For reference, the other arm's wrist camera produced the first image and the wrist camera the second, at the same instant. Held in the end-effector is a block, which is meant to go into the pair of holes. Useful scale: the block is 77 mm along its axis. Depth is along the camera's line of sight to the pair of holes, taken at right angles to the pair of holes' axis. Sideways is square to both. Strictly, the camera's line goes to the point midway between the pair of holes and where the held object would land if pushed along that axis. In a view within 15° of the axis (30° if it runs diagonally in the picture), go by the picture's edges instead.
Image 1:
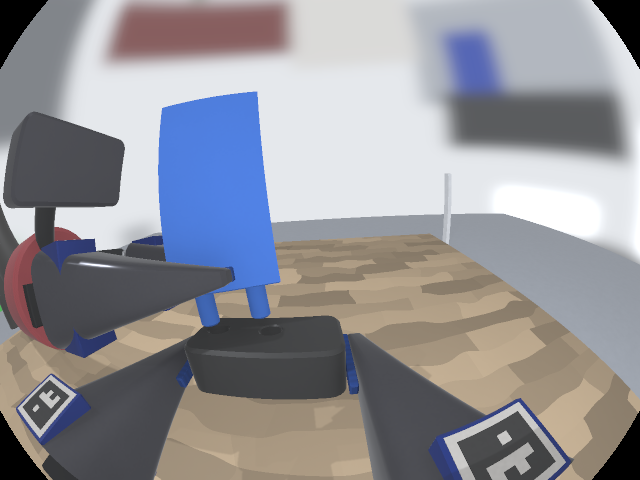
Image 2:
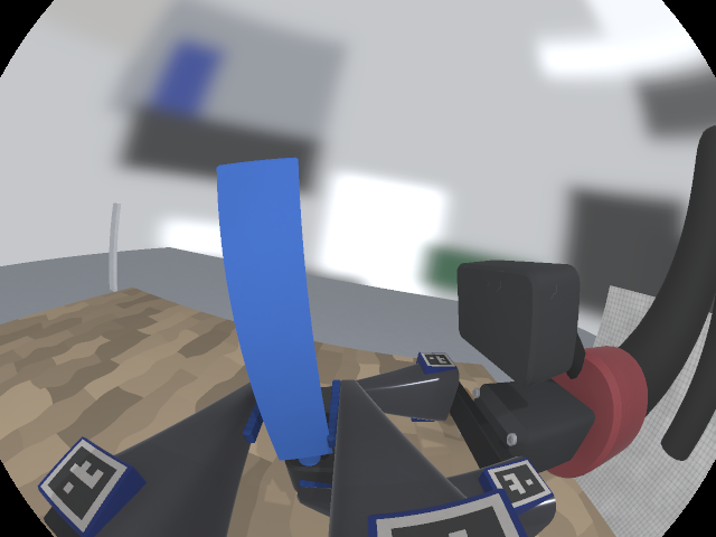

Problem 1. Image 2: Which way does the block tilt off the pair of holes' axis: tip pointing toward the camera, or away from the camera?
Away

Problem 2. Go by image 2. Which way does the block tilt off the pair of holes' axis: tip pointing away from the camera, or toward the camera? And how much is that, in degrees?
Away, 4°

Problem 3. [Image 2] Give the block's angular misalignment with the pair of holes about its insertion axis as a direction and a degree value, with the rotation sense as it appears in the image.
anticlockwise 14 deg

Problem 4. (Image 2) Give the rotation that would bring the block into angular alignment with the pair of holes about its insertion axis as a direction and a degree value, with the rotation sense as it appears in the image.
clockwise 14 deg

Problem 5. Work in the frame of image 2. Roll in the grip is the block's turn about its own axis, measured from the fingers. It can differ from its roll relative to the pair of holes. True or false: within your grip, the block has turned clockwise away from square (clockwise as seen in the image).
False

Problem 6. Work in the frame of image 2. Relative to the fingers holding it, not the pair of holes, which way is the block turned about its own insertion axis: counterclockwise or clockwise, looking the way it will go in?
Counterclockwise

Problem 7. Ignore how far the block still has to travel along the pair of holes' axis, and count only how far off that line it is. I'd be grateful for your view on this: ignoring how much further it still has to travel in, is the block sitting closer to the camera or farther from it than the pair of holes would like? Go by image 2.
closer

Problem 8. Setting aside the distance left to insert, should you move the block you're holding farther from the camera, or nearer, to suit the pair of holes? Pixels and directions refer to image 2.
Farther

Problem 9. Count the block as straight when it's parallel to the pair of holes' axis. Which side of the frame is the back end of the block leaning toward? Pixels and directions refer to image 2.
Left

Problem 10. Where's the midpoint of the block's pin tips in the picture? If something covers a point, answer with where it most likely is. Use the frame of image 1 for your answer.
[235, 320]

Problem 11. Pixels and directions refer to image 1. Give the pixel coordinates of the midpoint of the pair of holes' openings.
[243, 329]

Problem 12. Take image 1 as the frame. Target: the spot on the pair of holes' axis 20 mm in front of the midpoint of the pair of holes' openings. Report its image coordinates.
[234, 268]

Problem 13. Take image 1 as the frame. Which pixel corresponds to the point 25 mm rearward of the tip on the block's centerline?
[220, 247]

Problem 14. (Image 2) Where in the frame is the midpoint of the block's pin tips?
[306, 438]

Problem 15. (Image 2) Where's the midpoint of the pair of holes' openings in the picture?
[321, 433]

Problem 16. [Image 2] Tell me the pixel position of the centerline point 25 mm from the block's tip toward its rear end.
[291, 380]

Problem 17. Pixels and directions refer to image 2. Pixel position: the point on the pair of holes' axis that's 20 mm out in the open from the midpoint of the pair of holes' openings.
[315, 387]

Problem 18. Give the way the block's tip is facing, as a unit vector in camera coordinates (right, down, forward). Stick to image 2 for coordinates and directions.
[0.05, 0.98, 0.21]

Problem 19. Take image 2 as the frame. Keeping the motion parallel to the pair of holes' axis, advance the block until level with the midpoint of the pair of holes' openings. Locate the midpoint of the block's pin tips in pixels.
[306, 440]

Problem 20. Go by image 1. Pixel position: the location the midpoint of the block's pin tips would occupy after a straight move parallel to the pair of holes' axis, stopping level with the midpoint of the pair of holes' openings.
[236, 323]
